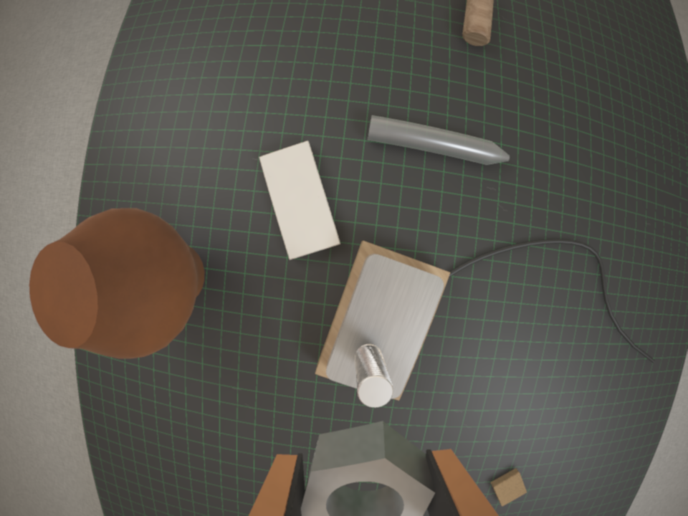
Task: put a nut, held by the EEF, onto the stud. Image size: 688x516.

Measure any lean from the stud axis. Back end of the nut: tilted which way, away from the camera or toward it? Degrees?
Away from the camera, 4°
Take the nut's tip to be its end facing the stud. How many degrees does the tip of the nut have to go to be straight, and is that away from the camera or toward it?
4°, away from the camera
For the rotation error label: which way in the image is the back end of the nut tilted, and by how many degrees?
Left, 4°
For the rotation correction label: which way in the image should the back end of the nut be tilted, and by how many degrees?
Right, 4°
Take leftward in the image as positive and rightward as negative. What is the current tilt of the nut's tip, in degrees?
-4°
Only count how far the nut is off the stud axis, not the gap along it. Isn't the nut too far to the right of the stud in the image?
No
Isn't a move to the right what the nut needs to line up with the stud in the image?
Yes
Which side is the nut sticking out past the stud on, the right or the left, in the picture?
left
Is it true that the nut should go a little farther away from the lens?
Yes
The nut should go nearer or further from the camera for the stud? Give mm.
Further, 14.4 mm.
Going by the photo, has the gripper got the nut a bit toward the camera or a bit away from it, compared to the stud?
A bit toward the camera, 14.4 mm.
